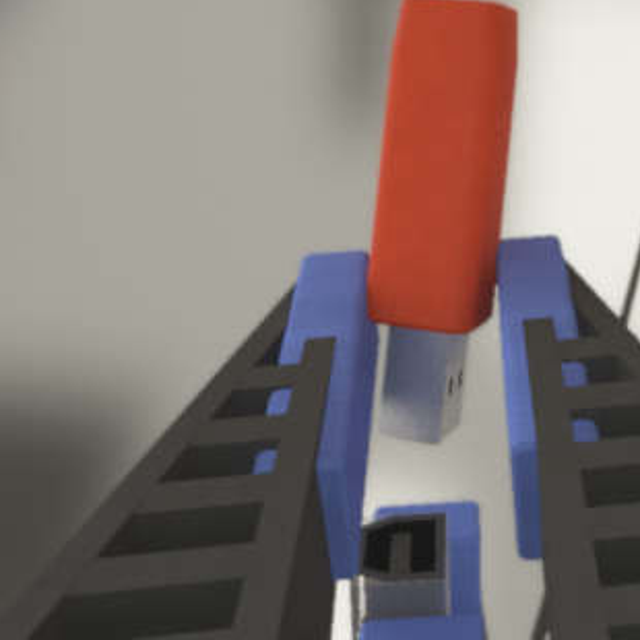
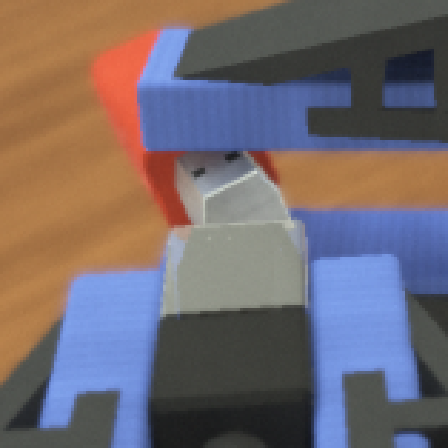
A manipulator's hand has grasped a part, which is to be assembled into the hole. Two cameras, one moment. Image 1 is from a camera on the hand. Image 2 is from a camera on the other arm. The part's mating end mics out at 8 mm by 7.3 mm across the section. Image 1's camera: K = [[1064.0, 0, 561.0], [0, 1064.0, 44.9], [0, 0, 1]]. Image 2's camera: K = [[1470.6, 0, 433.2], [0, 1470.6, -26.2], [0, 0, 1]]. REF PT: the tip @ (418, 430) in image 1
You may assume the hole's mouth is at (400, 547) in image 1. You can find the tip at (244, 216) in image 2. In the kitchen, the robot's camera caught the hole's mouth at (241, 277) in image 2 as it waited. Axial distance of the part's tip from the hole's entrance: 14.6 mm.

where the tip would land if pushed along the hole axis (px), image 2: (241, 301)
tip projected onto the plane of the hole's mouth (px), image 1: (421, 545)

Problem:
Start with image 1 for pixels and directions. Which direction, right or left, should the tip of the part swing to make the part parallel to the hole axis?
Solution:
right

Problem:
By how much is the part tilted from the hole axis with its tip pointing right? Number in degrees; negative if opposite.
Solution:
-8
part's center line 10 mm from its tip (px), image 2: (218, 181)
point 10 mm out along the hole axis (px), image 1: (397, 468)
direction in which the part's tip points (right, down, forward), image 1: [-0.10, 0.99, -0.06]

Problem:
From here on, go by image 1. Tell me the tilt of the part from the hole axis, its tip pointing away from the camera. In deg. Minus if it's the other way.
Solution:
-16
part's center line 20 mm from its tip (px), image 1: (437, 246)

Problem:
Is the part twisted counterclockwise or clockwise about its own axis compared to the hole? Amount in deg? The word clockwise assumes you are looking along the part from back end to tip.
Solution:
17 degrees clockwise
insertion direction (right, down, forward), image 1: [-0.01, 0.97, 0.23]
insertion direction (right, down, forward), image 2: [0.10, 0.34, -0.93]

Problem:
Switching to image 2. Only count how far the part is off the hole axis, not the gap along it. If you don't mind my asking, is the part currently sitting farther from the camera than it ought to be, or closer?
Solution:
farther
